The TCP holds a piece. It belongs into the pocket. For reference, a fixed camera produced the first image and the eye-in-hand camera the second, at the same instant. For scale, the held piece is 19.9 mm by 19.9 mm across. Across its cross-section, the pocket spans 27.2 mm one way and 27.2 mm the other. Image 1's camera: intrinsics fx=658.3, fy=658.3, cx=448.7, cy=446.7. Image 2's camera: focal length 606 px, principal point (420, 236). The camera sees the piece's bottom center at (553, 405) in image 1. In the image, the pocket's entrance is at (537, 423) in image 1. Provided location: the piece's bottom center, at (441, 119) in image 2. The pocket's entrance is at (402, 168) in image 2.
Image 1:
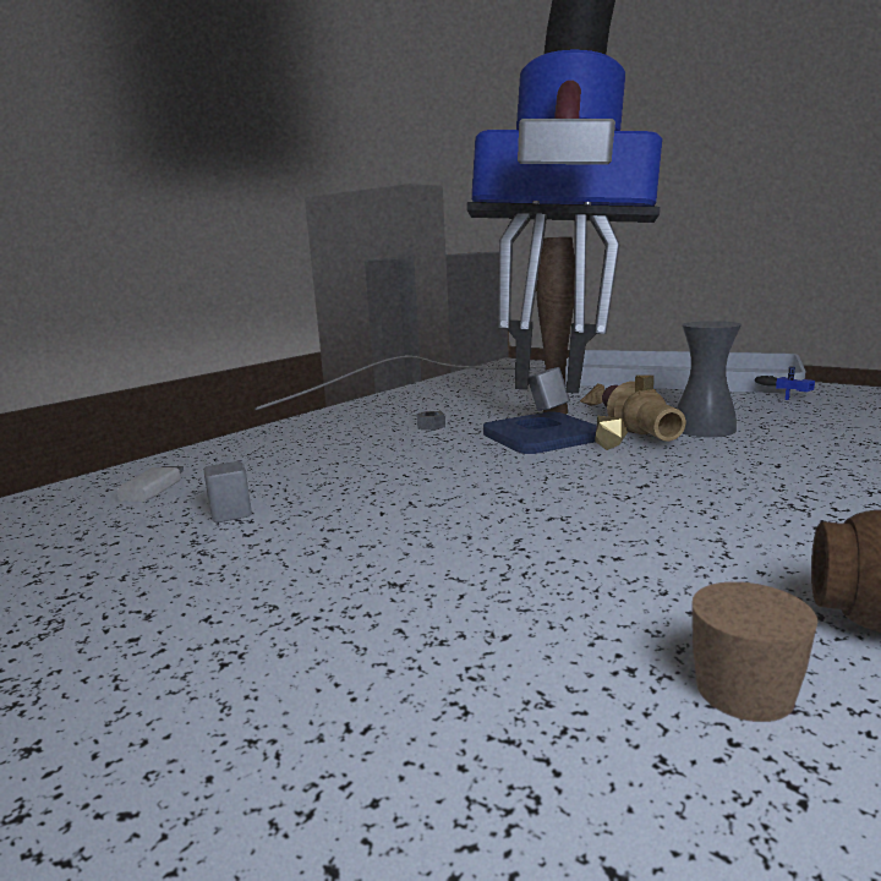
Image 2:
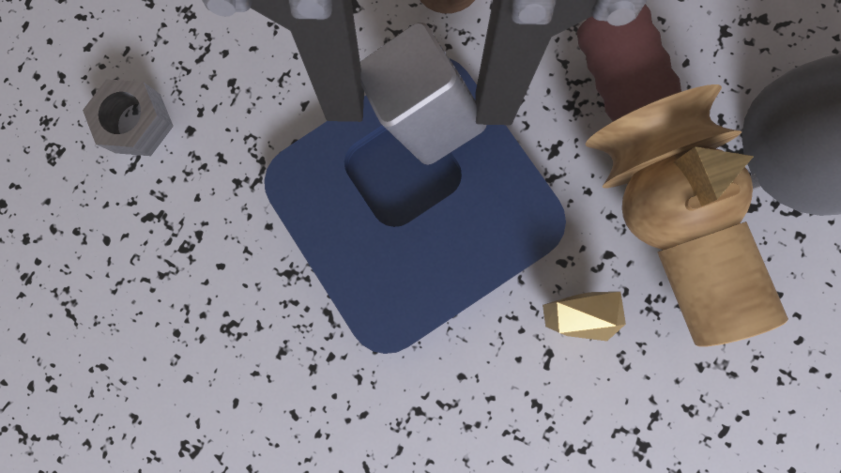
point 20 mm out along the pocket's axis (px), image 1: (537, 395)
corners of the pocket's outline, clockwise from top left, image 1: (511, 421), (543, 416), (564, 424), (531, 430)
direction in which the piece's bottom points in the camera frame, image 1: [0.33, 0.94, 0.11]
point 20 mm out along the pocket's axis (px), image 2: (394, 149)
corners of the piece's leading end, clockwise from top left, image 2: (399, 112), (456, 74), (487, 127), (426, 165)
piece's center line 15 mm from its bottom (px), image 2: (420, 93)
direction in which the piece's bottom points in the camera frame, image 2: [0.37, 0.24, 0.90]
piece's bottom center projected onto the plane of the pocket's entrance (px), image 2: (443, 131)
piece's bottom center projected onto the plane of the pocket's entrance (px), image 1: (553, 419)
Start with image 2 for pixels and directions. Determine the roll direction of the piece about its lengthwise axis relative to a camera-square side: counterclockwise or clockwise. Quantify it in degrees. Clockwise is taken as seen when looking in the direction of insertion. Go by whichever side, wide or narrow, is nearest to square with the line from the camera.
9° clockwise
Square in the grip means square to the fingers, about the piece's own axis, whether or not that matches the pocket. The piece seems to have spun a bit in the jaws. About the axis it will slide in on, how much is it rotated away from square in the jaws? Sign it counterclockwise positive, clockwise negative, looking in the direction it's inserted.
27°
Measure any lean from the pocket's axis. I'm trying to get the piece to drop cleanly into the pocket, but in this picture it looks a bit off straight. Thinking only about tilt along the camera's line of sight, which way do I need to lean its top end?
Toward the camera
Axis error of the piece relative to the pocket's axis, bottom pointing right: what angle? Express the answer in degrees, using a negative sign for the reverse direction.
15
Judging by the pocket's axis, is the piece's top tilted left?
yes
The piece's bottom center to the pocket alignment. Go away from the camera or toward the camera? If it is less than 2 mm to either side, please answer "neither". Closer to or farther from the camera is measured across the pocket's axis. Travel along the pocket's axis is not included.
toward
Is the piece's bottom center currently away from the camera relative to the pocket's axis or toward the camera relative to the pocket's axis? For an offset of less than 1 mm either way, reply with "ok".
away
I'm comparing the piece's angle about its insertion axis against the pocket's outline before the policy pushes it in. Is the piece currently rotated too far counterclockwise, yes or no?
No.
